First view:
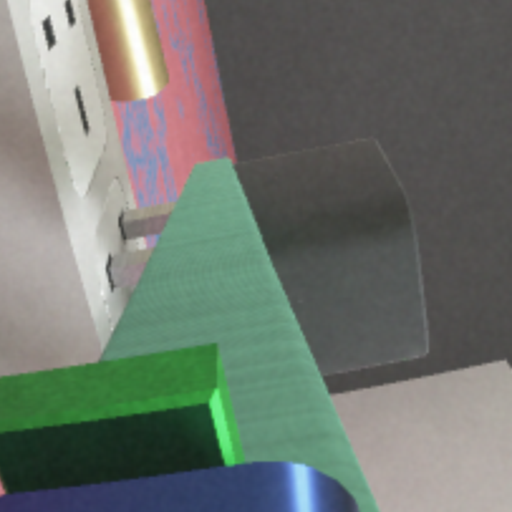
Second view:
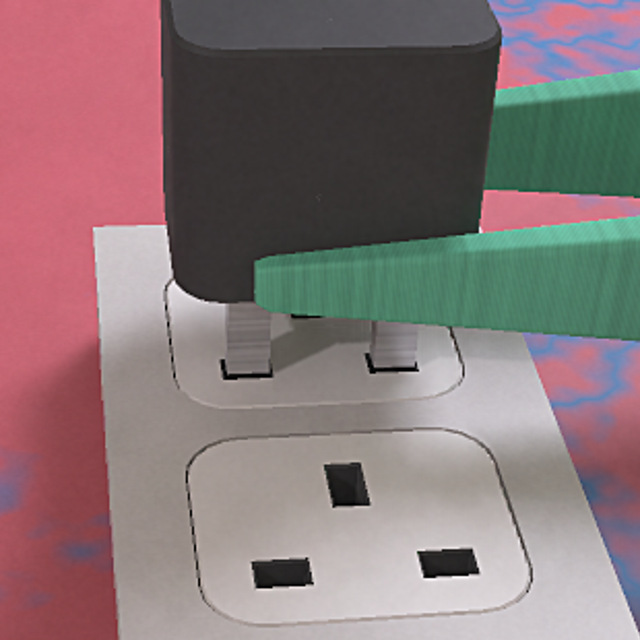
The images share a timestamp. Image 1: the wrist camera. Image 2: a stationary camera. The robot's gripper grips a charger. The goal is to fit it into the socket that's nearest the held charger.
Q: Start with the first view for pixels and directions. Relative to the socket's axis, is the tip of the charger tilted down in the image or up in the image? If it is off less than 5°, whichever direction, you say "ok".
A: ok

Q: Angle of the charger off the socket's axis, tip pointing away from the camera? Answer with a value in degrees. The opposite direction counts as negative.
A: 0

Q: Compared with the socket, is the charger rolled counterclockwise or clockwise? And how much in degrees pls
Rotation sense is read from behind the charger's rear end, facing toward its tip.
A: 0°

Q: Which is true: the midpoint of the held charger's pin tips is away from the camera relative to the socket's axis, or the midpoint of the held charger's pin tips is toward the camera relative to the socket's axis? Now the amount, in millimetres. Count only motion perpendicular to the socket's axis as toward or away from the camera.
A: 0 mm

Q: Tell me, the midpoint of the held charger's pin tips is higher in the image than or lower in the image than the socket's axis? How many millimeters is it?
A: 0 mm
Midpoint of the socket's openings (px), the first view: [128, 291]
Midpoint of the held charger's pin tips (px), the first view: [129, 290]
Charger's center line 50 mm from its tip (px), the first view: [379, 244]
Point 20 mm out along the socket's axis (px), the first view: [228, 273]
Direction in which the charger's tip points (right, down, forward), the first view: [-0.98, 0.19, 0.07]
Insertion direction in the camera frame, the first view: [-0.98, 0.18, 0.07]
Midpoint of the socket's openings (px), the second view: [311, 328]
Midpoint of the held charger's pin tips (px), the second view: [311, 328]
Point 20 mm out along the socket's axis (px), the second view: [316, 216]
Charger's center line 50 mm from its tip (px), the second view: [326, 24]
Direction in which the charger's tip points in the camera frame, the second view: [-0.06, 0.76, 0.65]
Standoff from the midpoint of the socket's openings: 0 mm
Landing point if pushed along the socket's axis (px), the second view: [311, 329]
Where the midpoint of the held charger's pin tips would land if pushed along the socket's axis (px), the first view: [128, 290]
